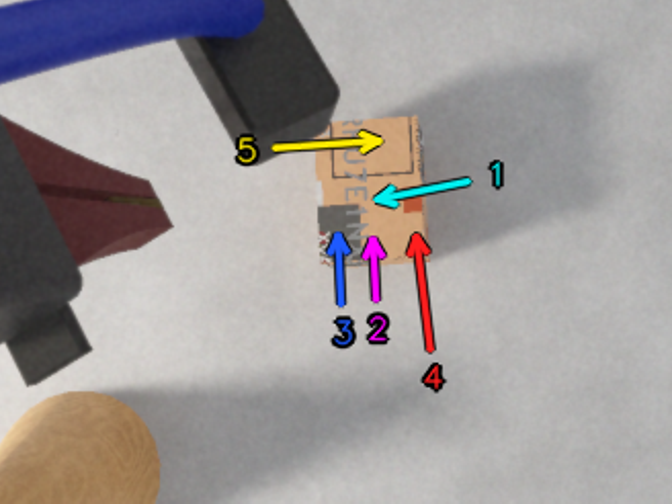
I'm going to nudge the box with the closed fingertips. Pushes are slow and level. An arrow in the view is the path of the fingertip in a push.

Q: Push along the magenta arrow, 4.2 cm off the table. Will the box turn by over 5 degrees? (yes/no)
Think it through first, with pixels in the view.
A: The push goes from [376, 299] to [373, 239].
In the view, it goes mostly up.
The center of mass is at [373, 194]. Projected to the push's height, it's at [370, 190].
The push's line passes through the center of mass.
Pushing up, through the center of mass, slides it with almost no turn.
Answer: no
